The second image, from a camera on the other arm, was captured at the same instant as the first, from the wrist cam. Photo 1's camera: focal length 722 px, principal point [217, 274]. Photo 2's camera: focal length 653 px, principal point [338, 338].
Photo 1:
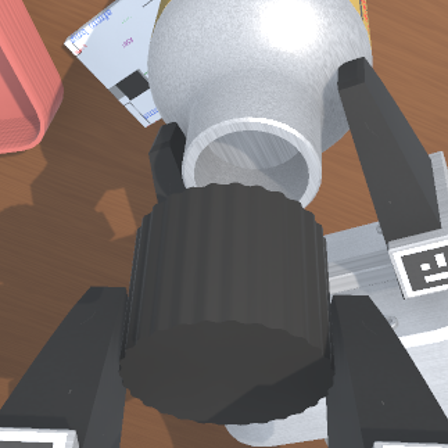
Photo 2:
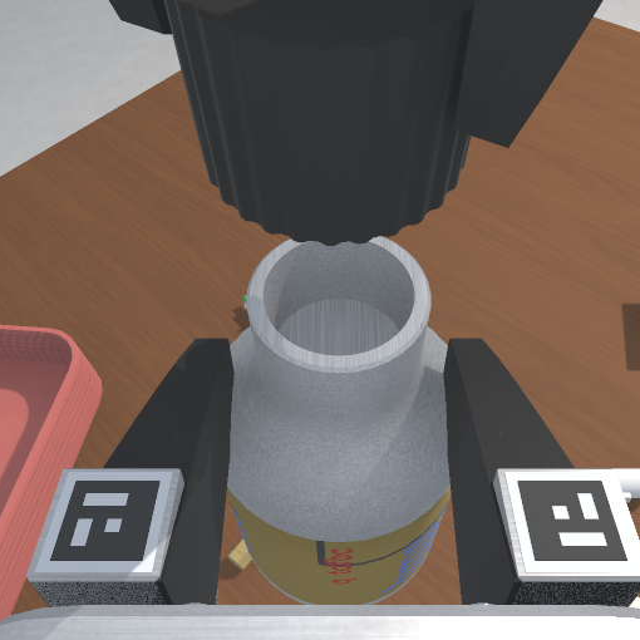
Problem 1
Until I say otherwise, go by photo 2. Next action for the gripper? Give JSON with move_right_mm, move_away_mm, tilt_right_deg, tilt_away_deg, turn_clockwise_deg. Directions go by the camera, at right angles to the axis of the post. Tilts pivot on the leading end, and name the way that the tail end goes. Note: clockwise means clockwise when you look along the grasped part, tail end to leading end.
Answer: {"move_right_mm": 0.6, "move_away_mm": -5.8, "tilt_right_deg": 0, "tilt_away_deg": 6, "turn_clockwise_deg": 0}
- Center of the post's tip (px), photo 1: [251, 177]
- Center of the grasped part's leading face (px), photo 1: [230, 248]
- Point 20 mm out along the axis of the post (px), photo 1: [246, 238]
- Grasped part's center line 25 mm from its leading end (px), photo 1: [227, 356]
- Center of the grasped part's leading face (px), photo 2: [334, 140]
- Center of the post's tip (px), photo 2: [338, 292]
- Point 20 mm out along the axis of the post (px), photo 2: [338, 209]
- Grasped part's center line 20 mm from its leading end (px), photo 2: [333, 14]
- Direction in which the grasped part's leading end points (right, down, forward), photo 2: [0.00, 0.49, 0.87]
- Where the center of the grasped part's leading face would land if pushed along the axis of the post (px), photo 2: [335, 267]
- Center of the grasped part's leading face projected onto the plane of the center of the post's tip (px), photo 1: [238, 159]
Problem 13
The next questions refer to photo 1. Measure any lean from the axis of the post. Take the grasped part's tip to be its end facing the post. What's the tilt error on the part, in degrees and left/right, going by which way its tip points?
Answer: 2.5° left
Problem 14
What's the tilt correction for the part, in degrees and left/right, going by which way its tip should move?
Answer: 2.5° right
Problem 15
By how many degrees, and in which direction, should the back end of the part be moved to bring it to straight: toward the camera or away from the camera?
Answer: 4.9°, toward the camera
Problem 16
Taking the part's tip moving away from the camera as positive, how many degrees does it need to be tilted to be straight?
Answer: 4.9°
